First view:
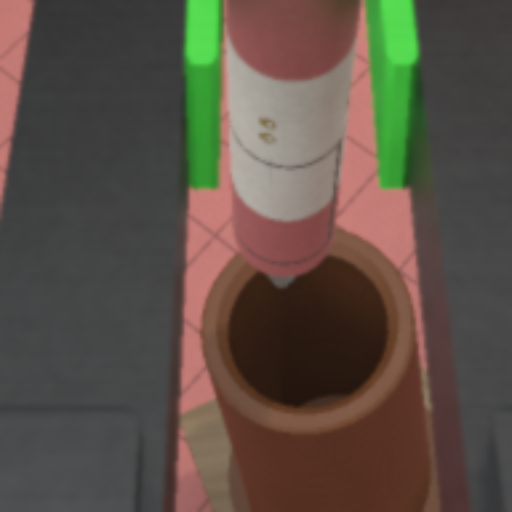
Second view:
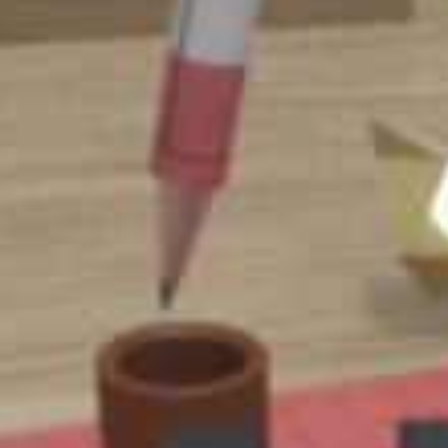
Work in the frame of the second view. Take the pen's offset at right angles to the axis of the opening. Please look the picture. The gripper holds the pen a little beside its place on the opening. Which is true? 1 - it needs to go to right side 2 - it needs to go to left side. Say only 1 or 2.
1
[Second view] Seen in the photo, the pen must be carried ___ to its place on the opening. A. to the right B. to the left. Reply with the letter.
A
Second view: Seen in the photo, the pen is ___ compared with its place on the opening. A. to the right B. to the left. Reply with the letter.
B
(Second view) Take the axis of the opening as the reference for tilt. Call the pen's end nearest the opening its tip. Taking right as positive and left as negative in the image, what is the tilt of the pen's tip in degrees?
-12°
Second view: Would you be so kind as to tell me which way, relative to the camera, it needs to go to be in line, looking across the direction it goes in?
Away from the camera
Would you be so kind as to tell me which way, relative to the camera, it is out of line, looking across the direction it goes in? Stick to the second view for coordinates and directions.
Toward the camera
